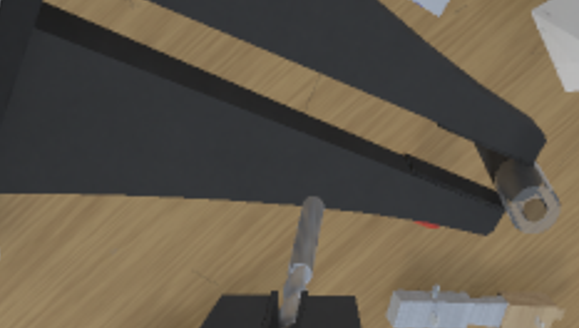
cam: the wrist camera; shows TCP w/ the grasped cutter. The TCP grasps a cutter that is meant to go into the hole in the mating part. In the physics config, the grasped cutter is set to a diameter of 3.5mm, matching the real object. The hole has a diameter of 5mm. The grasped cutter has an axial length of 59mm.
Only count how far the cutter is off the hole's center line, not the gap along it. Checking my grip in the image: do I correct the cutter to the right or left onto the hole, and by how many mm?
Right, 36.4 mm
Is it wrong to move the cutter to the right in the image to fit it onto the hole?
No
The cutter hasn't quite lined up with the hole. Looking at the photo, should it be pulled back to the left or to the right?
It should be pulled back to the right.
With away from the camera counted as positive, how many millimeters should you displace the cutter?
28.1 mm
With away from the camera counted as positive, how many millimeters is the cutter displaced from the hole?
-28.1 mm
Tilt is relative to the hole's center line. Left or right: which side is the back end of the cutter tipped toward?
Left
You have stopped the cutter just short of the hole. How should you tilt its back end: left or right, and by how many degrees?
Right, 6°
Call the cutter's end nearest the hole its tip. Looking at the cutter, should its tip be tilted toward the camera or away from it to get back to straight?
toward
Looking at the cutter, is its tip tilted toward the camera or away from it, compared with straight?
away
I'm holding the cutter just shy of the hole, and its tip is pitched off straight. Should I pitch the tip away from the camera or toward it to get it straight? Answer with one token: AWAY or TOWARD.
TOWARD
